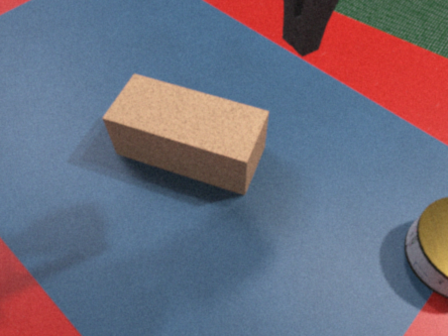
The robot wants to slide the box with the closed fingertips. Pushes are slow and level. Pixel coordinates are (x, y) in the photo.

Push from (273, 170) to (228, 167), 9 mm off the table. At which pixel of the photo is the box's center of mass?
(188, 133)

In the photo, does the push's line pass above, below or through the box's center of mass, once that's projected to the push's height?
Below it

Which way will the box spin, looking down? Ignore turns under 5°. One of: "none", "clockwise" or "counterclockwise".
clockwise
